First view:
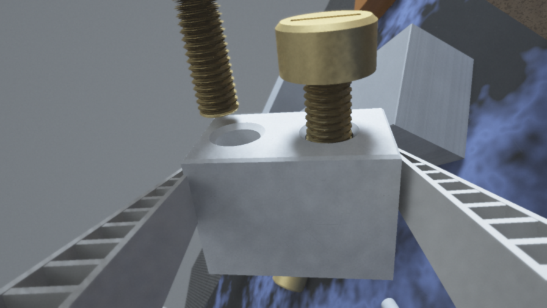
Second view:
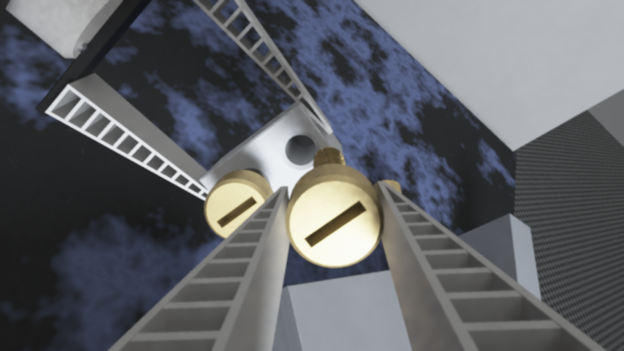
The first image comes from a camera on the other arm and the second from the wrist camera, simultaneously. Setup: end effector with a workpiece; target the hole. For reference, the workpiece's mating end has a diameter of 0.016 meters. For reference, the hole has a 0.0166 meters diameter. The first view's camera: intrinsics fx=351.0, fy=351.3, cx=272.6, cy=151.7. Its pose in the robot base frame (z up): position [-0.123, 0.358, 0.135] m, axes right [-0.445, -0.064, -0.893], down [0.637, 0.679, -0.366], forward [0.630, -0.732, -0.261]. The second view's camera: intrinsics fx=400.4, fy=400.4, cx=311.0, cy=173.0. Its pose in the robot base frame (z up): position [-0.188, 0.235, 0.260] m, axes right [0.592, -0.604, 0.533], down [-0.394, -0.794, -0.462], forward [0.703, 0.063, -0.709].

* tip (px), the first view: (219, 110)
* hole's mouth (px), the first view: (237, 133)
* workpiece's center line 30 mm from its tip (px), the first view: (202, 31)
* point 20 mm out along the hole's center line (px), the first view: (228, 79)
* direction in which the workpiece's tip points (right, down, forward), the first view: [0.13, 0.88, 0.46]
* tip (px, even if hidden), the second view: (329, 161)
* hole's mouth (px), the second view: (300, 151)
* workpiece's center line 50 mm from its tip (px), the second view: (331, 190)
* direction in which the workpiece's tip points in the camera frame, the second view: [0.02, -0.25, 0.97]
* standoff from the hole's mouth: 0.45 cm
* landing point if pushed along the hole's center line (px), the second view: (328, 159)
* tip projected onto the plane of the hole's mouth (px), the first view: (221, 121)
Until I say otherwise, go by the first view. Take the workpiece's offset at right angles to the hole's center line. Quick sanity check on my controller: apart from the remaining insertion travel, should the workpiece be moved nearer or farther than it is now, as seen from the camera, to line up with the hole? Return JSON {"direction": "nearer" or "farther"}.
{"direction": "nearer"}
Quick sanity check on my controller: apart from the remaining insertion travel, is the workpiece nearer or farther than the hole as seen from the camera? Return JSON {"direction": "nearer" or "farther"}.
{"direction": "farther"}
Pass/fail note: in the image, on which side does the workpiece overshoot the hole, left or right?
Left
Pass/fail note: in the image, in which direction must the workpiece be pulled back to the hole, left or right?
Right
